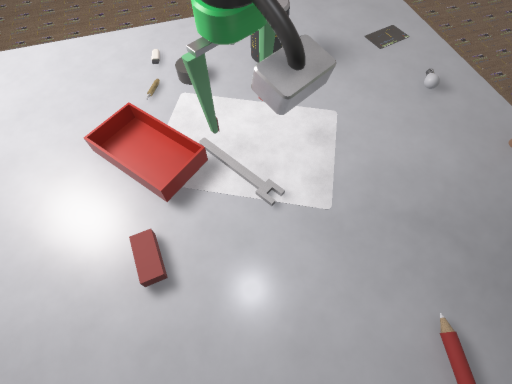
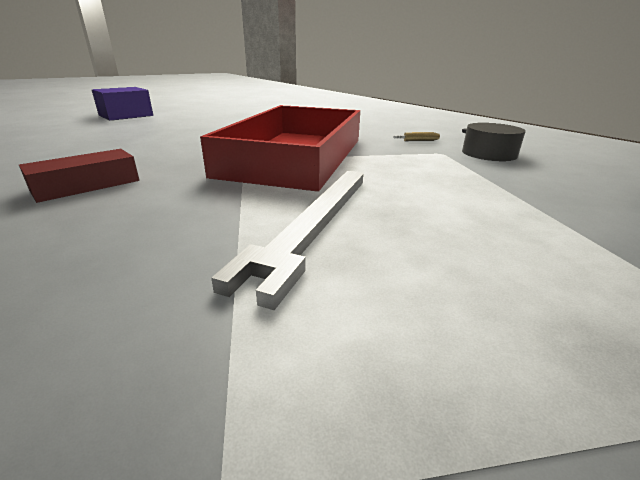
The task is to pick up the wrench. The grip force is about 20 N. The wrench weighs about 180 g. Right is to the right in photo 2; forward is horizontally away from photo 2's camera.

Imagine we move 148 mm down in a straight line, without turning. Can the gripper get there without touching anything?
No
